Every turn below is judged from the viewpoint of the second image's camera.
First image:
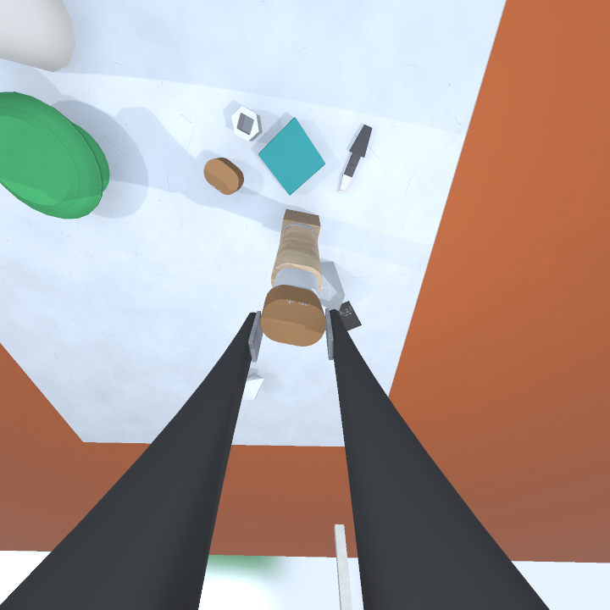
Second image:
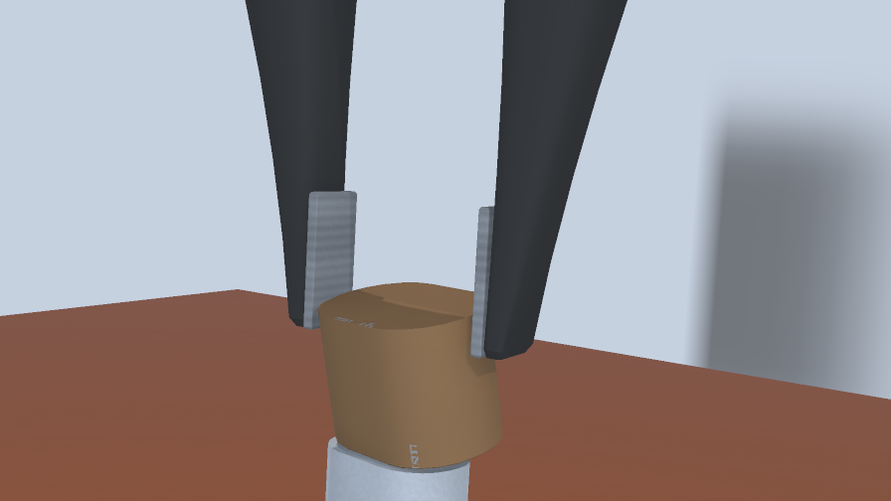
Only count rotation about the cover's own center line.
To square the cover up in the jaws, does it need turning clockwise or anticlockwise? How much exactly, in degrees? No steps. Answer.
anticlockwise, 17°
